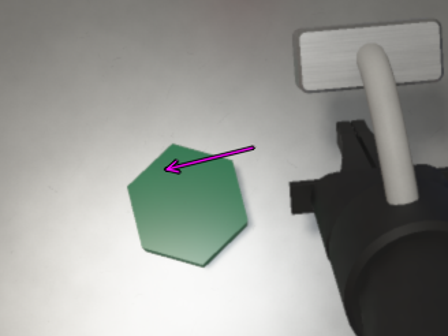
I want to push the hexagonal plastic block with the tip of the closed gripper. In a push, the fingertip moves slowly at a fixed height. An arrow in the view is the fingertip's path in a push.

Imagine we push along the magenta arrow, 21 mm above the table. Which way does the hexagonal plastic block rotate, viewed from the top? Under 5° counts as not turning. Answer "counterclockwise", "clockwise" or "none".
counterclockwise
